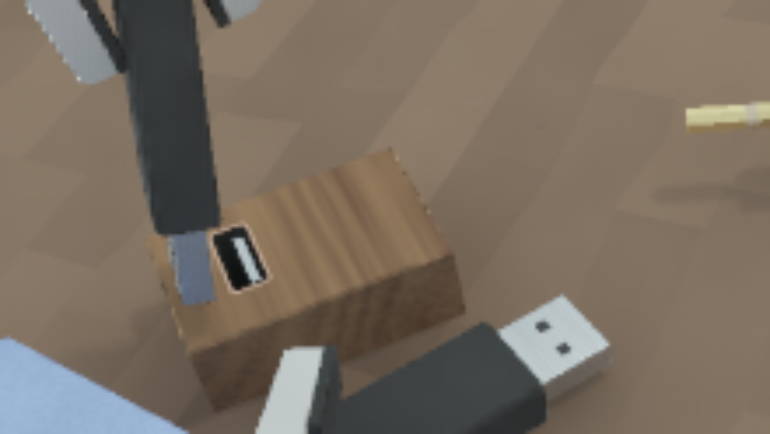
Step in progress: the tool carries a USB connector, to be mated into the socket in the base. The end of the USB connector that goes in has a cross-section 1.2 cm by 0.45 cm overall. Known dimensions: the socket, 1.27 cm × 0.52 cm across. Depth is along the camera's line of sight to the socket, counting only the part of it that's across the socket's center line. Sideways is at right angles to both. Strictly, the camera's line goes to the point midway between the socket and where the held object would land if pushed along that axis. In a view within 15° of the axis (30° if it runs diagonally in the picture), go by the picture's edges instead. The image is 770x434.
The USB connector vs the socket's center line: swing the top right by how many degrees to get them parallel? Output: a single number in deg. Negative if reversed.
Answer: -12
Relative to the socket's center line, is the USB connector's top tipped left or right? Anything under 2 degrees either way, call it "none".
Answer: right
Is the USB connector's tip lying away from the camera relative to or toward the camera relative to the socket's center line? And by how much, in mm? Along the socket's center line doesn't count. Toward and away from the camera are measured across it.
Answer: toward, 5.8 mm
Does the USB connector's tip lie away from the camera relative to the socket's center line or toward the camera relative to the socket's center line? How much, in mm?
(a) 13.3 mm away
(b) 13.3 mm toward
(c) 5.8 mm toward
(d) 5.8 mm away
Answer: c
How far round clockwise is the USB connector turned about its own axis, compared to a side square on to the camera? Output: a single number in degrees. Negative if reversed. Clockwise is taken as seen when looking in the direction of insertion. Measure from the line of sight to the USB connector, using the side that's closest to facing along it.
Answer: -4
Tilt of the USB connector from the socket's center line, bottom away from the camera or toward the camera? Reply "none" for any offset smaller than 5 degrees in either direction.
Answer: toward
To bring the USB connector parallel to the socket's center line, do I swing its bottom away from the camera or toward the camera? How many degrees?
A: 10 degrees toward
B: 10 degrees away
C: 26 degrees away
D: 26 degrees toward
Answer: B
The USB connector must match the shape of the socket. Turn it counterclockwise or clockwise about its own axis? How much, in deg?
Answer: counterclockwise, 4 degrees
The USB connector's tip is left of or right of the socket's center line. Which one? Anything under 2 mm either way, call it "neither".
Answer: left
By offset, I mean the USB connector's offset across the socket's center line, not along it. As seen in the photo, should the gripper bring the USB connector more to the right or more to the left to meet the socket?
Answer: It should bring it more to the right.
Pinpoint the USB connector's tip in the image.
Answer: (192, 280)
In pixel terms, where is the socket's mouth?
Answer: (239, 257)
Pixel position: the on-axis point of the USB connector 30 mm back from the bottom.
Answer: (162, 78)
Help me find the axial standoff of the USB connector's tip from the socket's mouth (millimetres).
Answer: 4.3 mm
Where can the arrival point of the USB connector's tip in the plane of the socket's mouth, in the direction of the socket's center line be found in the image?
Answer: (202, 301)
